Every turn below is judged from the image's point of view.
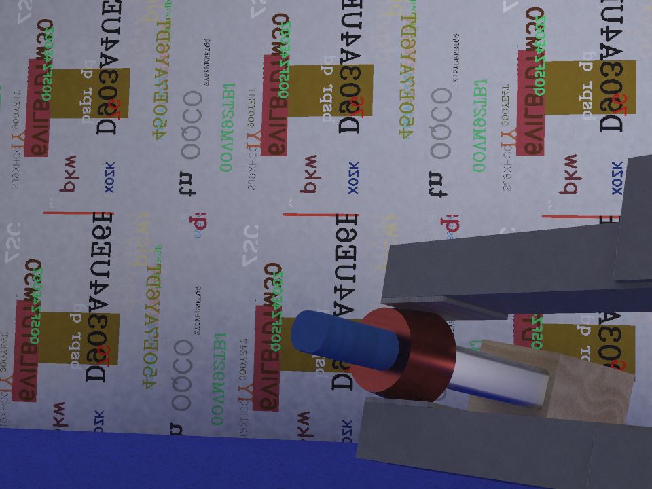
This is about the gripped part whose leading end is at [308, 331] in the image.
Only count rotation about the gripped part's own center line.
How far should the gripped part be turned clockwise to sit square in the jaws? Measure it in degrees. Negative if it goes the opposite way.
-6.6
